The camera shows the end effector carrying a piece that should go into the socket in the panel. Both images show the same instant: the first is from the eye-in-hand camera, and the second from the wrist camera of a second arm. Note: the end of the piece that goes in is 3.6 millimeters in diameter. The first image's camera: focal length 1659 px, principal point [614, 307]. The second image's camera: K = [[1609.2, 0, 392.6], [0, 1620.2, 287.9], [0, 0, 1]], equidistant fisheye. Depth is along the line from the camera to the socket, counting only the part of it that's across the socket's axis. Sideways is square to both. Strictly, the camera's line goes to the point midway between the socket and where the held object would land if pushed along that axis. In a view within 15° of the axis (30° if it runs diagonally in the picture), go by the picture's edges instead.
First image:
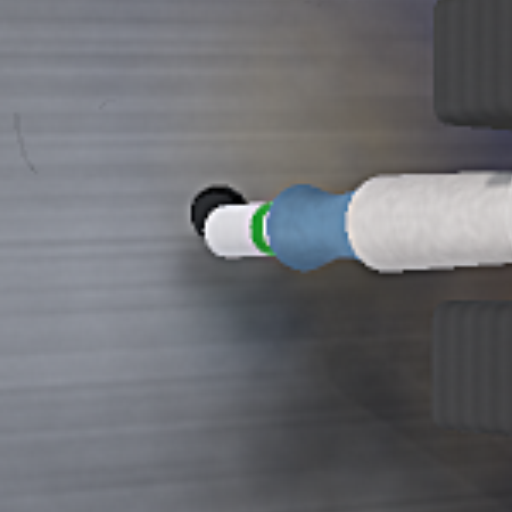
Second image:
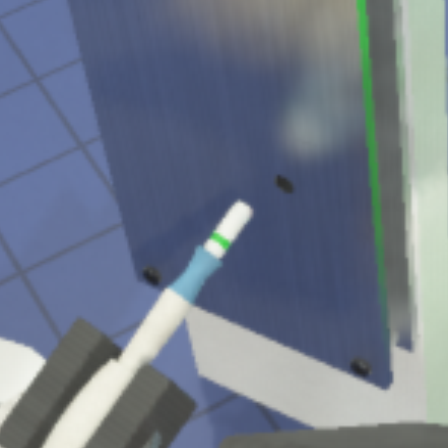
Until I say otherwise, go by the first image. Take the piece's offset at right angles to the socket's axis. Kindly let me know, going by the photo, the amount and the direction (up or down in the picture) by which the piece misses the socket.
Down, 3 mm
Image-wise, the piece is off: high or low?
Low
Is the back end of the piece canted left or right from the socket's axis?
Right
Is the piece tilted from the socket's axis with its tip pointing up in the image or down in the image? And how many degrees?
Up, 6 degrees
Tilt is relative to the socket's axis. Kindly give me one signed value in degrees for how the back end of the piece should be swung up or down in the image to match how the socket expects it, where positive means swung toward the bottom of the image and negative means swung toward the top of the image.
-6°
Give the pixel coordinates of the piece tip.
[221, 231]
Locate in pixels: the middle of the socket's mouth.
[220, 214]
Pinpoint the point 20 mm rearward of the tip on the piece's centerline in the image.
[383, 223]
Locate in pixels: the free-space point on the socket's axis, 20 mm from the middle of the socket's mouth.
[265, 159]
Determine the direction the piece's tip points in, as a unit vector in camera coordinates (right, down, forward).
[-0.67, -0.01, 0.74]
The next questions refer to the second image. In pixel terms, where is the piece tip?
[245, 206]
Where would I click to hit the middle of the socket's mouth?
[284, 184]
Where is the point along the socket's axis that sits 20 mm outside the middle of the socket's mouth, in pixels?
[224, 259]
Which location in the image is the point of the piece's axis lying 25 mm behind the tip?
[164, 318]
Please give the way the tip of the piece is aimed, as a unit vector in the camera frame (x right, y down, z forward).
[0.56, -0.81, 0.18]
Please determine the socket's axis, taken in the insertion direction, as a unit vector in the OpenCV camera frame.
[0.49, -0.69, 0.53]
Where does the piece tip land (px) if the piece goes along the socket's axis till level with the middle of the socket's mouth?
[270, 174]
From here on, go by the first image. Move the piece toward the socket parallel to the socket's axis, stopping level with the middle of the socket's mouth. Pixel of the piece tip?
[204, 250]
